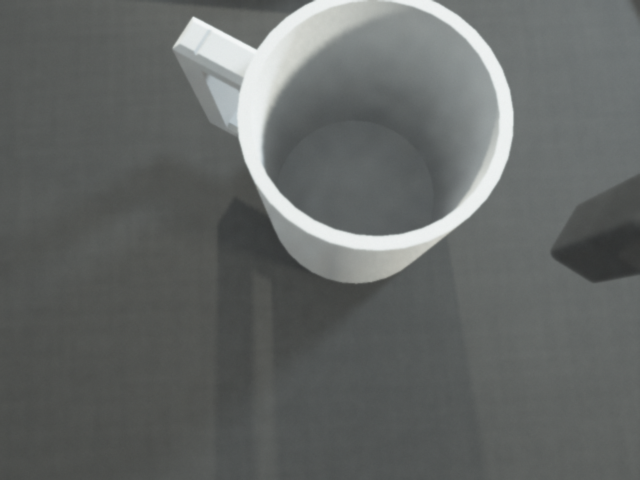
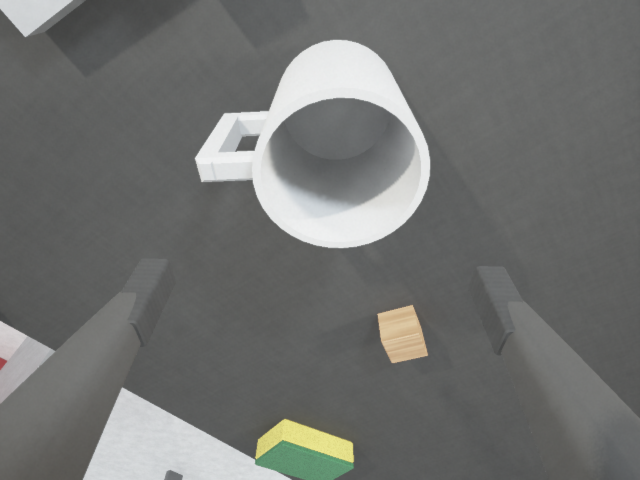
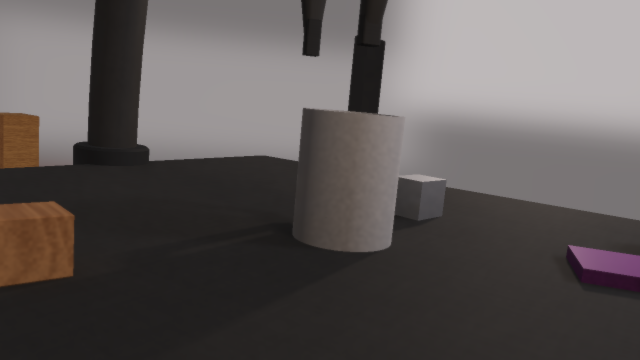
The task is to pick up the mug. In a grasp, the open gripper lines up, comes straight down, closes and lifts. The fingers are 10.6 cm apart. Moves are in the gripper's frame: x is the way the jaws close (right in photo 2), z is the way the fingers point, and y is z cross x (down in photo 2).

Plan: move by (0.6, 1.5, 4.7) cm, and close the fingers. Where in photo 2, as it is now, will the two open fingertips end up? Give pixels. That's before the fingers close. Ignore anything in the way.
(225, 228) and (446, 232)

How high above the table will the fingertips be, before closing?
8.7 cm

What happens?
It slips out as the fingers close.
